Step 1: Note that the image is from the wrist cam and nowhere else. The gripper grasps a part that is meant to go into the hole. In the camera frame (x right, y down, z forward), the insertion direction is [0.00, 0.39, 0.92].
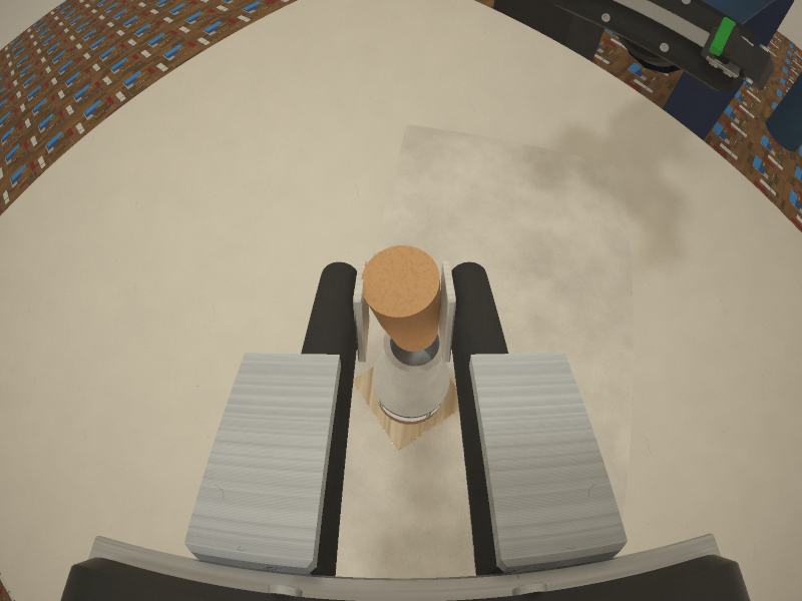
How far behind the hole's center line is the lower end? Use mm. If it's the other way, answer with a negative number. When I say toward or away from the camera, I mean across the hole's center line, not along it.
-4.5

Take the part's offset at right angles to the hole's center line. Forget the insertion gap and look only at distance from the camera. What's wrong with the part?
Too close to the camera.

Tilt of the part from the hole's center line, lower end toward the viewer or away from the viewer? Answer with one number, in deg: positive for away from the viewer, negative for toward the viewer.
+1

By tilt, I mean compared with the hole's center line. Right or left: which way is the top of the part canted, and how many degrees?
Left, 7 degrees

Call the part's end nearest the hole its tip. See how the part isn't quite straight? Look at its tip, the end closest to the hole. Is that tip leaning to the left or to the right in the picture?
Right
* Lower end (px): (414, 328)
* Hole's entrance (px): (414, 342)
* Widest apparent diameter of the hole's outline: 49 px
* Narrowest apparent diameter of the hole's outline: 47 px
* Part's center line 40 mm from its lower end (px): (399, 279)
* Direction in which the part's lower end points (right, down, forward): [0.12, 0.38, 0.92]
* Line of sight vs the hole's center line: 18°
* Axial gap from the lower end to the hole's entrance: 29.7 mm
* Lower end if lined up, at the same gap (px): (417, 316)
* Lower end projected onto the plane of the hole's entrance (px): (412, 352)
